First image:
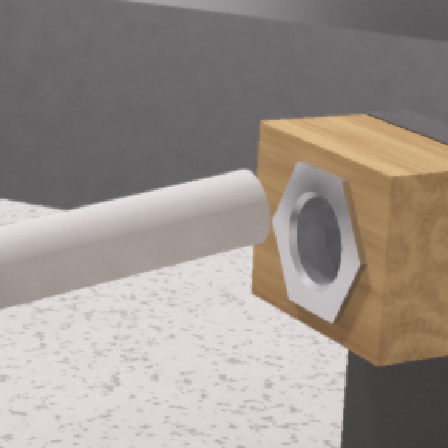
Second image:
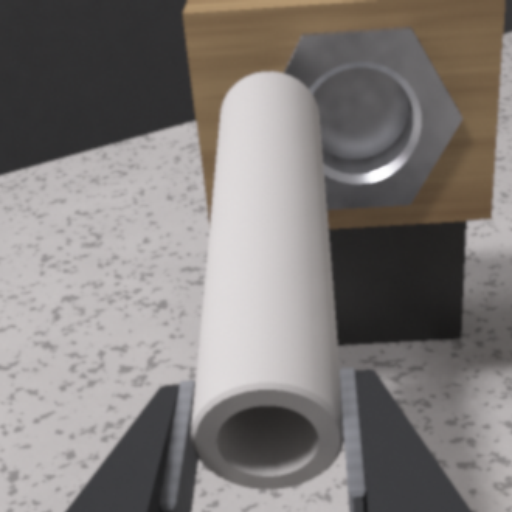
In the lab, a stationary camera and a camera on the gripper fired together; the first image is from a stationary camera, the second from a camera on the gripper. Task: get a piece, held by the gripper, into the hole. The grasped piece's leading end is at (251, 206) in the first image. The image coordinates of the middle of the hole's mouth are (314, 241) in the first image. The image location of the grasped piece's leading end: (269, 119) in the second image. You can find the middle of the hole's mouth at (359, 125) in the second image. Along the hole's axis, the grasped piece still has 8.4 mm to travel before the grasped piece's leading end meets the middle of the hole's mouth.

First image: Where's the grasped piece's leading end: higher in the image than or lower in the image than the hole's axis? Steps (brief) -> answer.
Tip at (251, 206), hole at (314, 241)
Gap along the axis ≈ 8.4 mm
Pushed straight in, it lands at (280, 203)
Its miss has a component of 41.3 px toward the top of the picture
Scale that way ≈ 4.01 px/mm
Offset = 41.3 / 4.01 = 10.3 mm
Final answer: Higher
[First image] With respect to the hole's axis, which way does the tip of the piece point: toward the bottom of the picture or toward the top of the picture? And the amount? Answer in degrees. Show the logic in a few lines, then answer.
Tip at (251, 206)
50 mm back along its center line: (68, 251)
If it were straight, that would be at (67, 223)
The difference has a component of 27.5 px toward the bottom of the picture
At about 4.23 px/mm, that's 27.5 / 4.23 = 6.5 mm
Its tail end leans asin(6.5 / 50) = 7° that way, so its tip points toward the top of the picture
Final answer: 7 degrees up
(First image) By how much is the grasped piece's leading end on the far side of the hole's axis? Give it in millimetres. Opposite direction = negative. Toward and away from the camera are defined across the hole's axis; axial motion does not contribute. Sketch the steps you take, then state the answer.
The first image: tip at (251, 206), hole at (314, 241)
The second image: tip at (269, 119), hole at (359, 125)
Let g be the gap along the axis, d the offset away from the first image's camera, and s the offset downward in the first image
s ≈ -10.3 mm
In the first image it looks 14.8 mm out along the axis: 0.86 g + 0.52 d + 0.01 s = 14.8
In the second image it looks -16.4 mm across the axis (right is positive): -0.99 d + 0.15 s = -16.4
Solving: g = 8.3 mm, d = 15.0 mm
Final answer: 15.0
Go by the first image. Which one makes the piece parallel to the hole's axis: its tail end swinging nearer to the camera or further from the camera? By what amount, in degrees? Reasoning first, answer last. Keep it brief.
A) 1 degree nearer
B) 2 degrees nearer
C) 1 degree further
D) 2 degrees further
If it were straight, the piece would be seen about 61° from end-on
It's seen about 63° from end-on
Its tail end leans 63 - 61 = 2° further from the camera, so its tip points nearer to the camera
Final answer: B
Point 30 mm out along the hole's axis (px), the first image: (207, 253)
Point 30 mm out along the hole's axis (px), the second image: (370, 184)
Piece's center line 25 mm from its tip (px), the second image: (269, 187)
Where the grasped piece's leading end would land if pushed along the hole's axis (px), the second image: (270, 104)
